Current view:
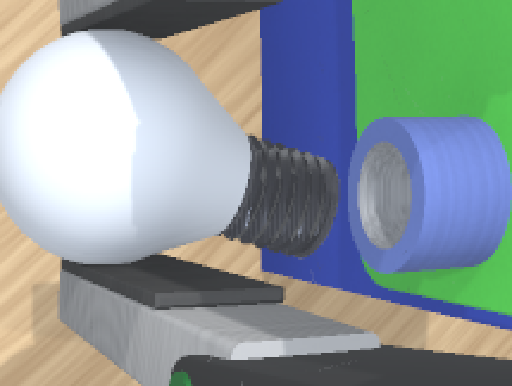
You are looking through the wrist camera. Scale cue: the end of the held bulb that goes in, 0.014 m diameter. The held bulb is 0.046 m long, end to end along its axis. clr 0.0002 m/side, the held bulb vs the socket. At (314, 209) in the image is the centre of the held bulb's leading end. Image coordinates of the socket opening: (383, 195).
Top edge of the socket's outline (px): (382, 141)
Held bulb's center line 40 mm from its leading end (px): (41, 128)
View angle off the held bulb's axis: 62°
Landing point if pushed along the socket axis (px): (382, 206)
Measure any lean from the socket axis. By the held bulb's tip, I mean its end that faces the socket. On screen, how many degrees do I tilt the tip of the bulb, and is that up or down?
16°, up
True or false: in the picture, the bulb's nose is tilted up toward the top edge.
False
